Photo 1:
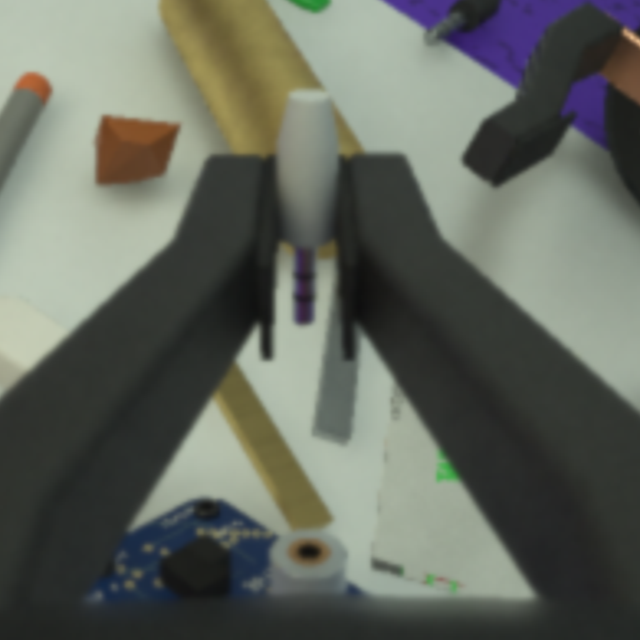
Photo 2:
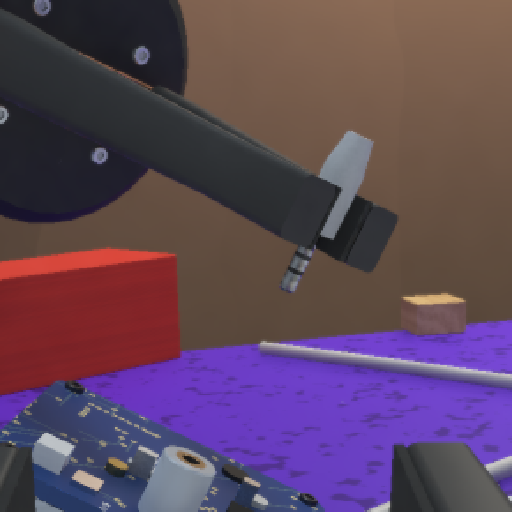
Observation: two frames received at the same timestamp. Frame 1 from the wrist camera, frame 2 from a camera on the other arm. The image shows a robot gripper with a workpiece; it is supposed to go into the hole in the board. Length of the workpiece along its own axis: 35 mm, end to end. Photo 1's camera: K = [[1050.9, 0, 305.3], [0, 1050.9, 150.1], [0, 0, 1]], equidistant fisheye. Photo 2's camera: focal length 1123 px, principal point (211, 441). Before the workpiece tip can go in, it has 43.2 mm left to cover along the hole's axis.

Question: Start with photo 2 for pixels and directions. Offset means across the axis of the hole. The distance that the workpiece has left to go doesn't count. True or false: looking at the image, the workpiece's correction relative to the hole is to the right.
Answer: False

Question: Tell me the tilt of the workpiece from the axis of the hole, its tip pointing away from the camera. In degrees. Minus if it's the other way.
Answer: 0.1

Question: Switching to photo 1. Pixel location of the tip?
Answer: (303, 322)

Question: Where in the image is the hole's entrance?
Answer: (309, 551)

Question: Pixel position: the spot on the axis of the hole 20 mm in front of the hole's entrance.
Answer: (312, 456)

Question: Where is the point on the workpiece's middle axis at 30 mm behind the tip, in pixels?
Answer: (308, 127)

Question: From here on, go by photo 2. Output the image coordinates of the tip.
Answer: (285, 290)

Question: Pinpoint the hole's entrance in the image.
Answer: (190, 459)

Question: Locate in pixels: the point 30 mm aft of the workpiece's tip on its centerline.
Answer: (350, 157)

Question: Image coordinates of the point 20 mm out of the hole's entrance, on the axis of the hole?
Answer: (228, 381)

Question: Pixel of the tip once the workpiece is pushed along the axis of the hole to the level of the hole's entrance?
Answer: (201, 464)

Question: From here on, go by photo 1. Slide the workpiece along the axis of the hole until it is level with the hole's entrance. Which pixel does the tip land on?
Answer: (297, 545)

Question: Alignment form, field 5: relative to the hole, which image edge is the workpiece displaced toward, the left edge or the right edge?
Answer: Left edge

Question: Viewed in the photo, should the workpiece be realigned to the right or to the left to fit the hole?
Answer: Right
